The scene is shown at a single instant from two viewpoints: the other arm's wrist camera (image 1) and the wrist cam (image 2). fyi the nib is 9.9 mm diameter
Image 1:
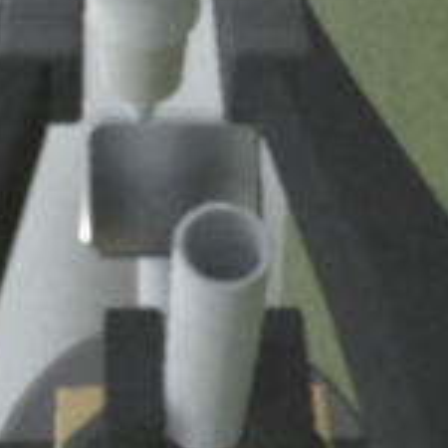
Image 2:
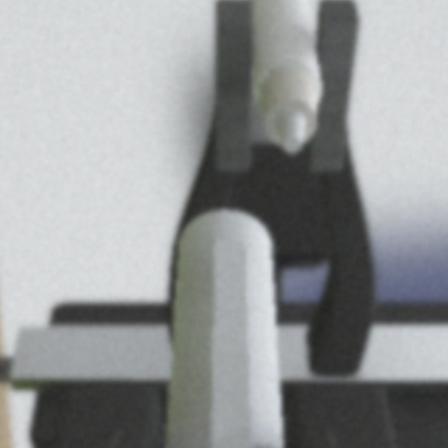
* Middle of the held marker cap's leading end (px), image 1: (223, 245)
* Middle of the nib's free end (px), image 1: (141, 112)
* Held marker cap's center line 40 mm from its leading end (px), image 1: (207, 386)
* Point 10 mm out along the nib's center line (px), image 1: (140, 167)
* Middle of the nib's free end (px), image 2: (292, 144)
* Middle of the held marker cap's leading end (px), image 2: (224, 247)
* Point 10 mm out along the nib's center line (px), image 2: (296, 180)
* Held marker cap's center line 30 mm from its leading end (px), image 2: (224, 403)
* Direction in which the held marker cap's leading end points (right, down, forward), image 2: [0.00, -0.67, 0.74]
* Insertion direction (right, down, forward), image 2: [0.00, -0.71, 0.71]
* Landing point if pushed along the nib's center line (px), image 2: (224, 141)
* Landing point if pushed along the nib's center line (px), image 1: (238, 108)
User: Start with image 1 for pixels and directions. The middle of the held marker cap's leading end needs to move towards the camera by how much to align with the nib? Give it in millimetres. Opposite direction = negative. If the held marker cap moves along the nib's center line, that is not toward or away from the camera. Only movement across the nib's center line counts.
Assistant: 2
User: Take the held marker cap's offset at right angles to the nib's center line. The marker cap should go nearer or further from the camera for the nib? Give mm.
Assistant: Nearer, 2 mm.
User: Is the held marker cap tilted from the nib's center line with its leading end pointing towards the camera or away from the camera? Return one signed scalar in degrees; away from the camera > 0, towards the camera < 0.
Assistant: -3
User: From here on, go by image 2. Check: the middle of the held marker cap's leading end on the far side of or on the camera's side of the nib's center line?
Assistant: Camera's side
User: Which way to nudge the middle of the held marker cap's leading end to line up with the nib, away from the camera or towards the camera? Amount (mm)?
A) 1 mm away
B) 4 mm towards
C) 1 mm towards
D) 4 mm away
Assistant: A
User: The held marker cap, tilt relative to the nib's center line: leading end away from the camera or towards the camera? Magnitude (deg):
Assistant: Away, 3°
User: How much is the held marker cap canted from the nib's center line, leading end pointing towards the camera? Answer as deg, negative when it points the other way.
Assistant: -3
